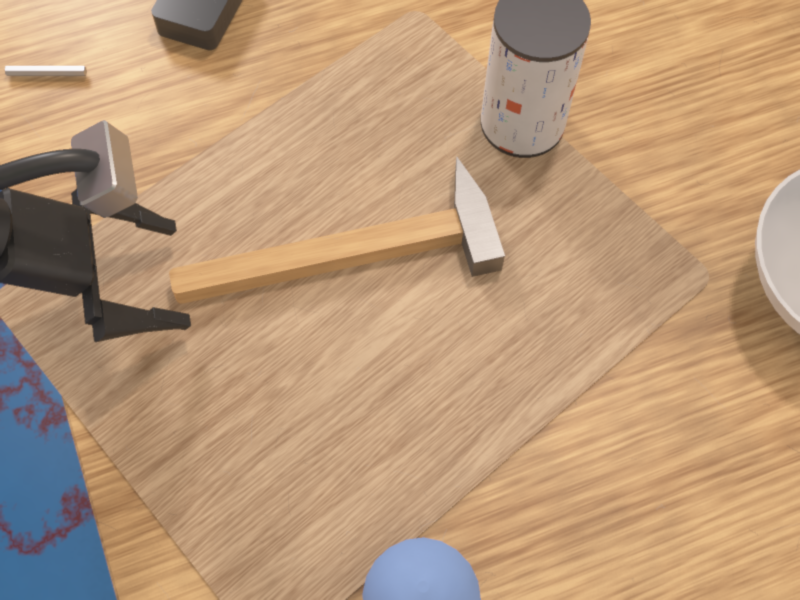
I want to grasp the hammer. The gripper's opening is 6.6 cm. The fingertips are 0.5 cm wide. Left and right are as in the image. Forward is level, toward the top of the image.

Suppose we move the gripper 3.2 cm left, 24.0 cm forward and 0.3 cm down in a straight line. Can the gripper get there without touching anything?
No.
